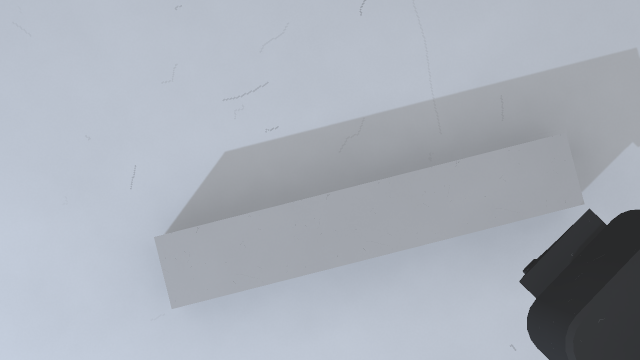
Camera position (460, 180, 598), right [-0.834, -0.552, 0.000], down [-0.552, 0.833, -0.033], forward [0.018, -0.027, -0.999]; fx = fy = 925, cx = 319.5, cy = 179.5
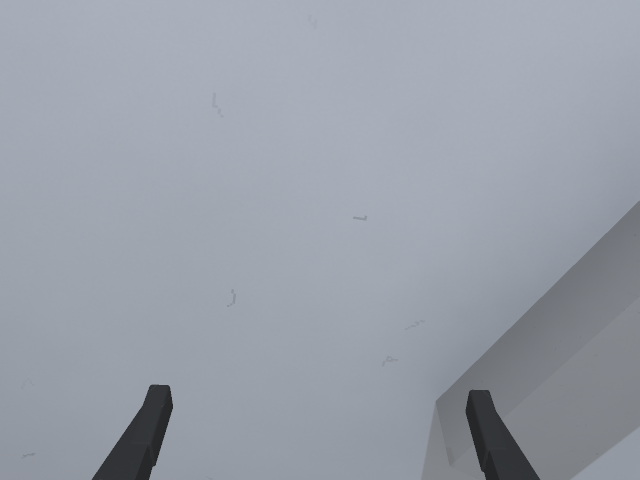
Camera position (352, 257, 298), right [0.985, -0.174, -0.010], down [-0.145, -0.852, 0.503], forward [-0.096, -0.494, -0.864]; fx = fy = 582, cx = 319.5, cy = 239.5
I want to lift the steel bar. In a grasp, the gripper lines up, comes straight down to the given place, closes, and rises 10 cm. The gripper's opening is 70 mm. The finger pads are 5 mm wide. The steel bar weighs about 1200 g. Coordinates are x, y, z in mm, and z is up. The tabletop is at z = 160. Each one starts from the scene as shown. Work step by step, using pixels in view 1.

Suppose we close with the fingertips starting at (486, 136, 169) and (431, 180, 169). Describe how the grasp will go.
Open fingertips: (325, 101) and (372, 245)
Their height above the table: 9 mm
Way in: a finger hits the steel bar at (381, 245).
Answer: A finger hits the steel bar on the way in.

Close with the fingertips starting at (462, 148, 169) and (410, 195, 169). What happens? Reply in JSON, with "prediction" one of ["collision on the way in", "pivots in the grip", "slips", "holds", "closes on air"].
Open fingertips: (354, 151) and (393, 297)
Their height above the table: 9 mm
Way in: clear.
The fingers overlap it by 16 mm from their tips.
Width at the pads: 32 mm
Once gripped, the pads press on it head-on.
Weight: about 1200 g
Center of mass: (367, 220), 2 mm horizontally from the middle of where it's gripped
The pads can hold that.
Answer: {"prediction": "holds"}
